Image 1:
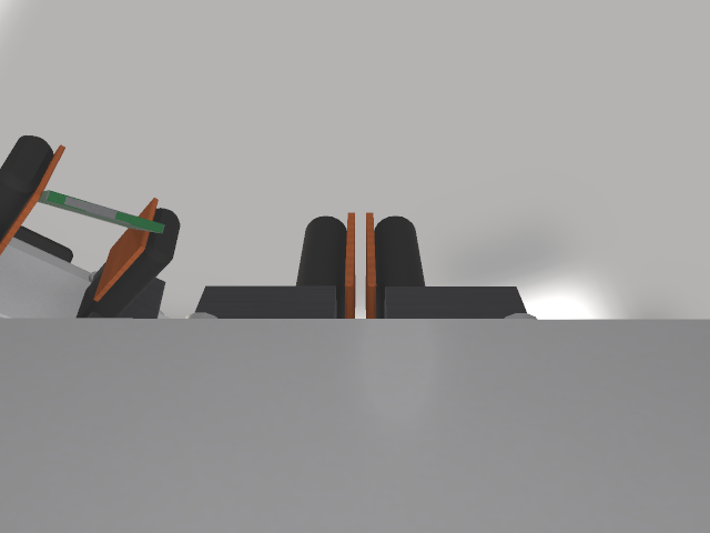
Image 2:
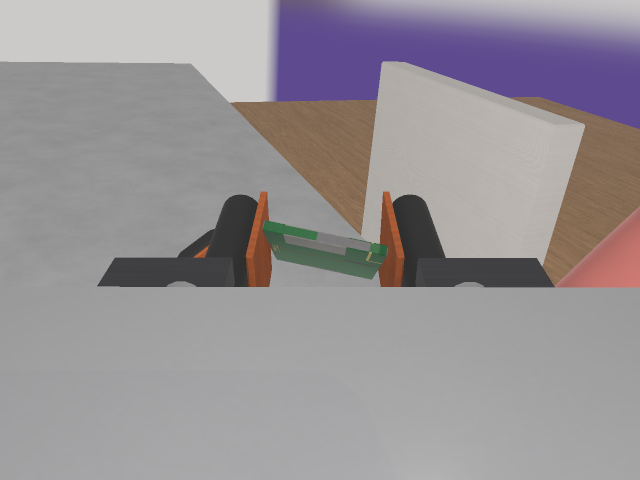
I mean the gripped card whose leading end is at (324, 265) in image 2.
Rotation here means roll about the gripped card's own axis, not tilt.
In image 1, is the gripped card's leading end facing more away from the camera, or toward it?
toward
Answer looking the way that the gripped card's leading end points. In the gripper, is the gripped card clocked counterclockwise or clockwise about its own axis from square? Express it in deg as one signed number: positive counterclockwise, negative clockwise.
-12
